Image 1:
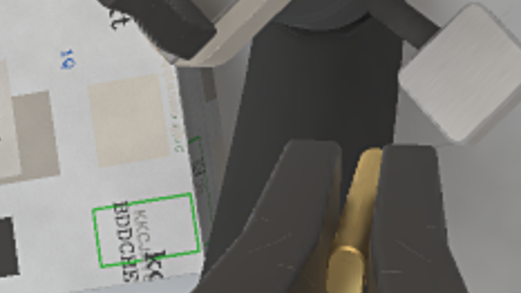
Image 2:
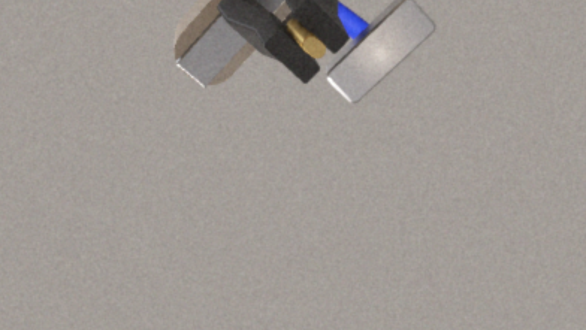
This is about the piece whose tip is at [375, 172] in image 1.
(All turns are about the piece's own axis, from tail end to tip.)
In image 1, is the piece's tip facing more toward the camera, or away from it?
away
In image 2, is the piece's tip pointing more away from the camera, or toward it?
toward
